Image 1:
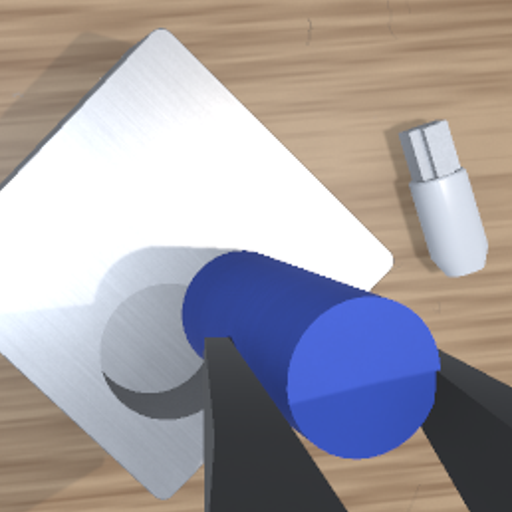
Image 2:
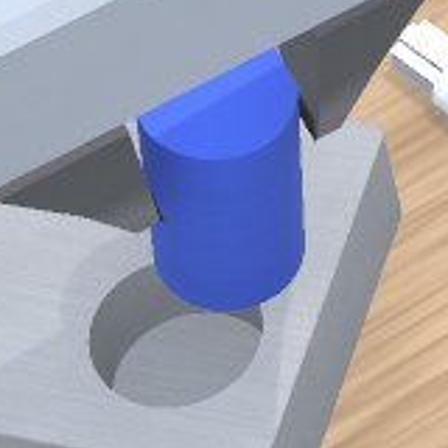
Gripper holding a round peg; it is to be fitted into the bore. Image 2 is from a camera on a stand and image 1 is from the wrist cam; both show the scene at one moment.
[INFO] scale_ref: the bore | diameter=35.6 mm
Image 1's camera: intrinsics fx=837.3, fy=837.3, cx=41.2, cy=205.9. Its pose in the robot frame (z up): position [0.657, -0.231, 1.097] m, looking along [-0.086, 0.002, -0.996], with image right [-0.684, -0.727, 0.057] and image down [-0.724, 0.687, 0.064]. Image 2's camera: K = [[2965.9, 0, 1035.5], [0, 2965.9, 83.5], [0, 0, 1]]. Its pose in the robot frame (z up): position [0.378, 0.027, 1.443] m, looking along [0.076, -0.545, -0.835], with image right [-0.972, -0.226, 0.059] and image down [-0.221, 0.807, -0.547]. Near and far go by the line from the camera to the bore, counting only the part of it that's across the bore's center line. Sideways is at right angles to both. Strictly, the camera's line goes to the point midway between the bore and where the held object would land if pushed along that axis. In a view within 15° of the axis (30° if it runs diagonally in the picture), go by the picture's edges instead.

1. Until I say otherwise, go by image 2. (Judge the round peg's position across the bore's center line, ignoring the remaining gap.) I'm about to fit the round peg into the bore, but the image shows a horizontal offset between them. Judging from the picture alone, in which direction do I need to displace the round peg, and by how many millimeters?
Left, 16 mm.
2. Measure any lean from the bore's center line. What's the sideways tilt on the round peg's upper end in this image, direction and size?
Right, 7°
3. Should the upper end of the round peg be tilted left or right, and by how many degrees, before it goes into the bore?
Left, 7 degrees
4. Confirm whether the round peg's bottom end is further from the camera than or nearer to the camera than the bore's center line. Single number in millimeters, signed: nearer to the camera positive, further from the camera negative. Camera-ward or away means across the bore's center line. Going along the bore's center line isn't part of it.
-14
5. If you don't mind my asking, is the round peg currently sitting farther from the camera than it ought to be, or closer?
farther
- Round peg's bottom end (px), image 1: (240, 311)
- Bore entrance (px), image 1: (168, 352)
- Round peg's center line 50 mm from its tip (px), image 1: (344, 367)
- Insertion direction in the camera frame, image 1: [-0.06, -0.06, 1.00]
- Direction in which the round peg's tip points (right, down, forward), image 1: [-0.17, -0.10, 0.98]
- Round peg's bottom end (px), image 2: (229, 247)
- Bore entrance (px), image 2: (176, 331)
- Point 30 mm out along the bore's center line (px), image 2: (148, 260)
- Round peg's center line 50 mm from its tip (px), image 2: (218, 114)
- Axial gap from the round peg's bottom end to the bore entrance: 3 mm
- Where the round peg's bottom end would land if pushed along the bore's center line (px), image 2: (231, 254)
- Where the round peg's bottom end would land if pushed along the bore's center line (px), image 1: (237, 308)
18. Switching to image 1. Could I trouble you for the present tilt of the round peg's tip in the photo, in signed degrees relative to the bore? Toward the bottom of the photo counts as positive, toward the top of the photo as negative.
-2°
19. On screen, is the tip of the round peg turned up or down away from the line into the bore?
up
